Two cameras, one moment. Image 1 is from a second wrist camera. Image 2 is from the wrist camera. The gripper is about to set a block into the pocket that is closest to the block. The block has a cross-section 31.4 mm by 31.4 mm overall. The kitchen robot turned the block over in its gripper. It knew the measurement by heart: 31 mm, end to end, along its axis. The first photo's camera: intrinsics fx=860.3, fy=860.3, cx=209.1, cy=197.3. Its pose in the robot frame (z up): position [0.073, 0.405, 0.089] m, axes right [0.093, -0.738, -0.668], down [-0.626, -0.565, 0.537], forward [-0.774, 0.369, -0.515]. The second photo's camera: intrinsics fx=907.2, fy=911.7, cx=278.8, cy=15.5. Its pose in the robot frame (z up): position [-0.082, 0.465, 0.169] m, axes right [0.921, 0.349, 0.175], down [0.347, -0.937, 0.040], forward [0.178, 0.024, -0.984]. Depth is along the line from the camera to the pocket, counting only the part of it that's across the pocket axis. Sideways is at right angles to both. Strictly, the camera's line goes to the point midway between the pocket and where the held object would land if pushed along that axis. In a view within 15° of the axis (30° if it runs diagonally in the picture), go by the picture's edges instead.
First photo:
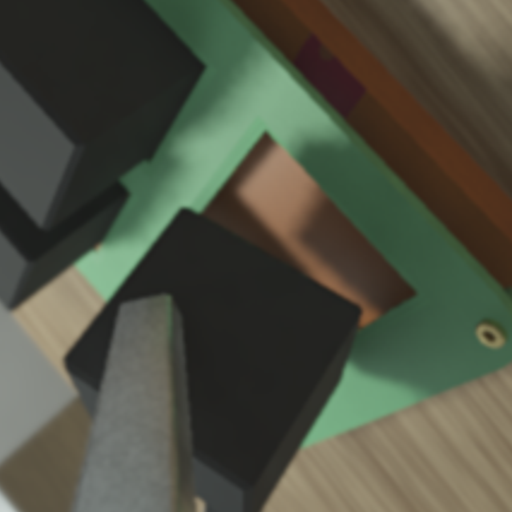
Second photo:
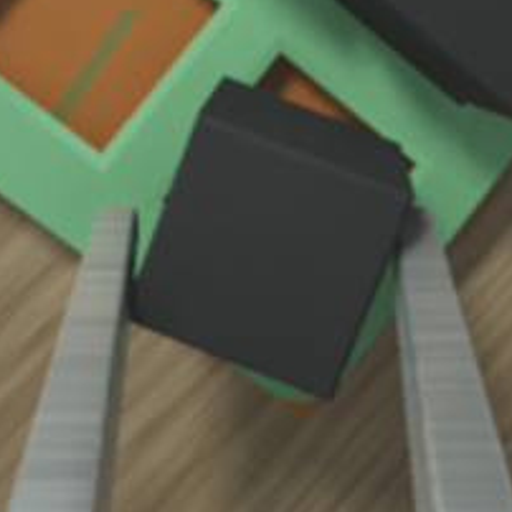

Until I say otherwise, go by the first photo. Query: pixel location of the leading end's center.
(269, 295)
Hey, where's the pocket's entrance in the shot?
(292, 253)
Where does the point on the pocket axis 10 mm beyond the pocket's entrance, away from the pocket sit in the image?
(253, 289)
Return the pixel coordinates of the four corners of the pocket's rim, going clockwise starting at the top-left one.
(262, 131), (416, 297), (317, 355), (193, 218)
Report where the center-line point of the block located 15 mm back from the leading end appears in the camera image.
(218, 369)
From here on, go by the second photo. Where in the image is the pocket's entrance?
(293, 183)
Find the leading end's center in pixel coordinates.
(279, 192)
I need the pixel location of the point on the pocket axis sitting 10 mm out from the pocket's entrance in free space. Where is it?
(305, 196)
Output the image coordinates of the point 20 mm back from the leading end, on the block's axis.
(270, 233)
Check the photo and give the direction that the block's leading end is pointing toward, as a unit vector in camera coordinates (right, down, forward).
[0.06, -0.11, 0.99]
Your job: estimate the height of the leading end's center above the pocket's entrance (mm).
6.8 mm
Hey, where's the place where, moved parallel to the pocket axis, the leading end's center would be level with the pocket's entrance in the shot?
(272, 184)
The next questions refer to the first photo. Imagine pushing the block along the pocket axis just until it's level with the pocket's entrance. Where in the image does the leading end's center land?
(295, 270)
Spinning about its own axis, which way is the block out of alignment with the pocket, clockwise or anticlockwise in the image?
It's out anticlockwise.
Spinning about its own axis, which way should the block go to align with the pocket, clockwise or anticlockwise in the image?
It should go clockwise.
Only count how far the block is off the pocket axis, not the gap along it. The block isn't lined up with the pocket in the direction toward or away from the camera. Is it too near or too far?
Too far
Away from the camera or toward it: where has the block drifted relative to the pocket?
Away from it
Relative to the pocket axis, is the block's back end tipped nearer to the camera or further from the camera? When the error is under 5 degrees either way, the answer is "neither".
further
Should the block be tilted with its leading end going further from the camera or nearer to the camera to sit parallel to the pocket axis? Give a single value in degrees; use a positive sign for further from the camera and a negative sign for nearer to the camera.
+8
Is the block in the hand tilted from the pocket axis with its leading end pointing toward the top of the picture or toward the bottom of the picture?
up
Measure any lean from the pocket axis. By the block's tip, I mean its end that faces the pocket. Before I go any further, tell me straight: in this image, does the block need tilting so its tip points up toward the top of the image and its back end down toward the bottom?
No
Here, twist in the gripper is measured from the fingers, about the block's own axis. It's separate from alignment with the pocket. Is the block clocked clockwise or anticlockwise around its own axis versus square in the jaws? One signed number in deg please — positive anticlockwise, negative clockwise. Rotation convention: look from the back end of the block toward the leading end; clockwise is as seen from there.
-21
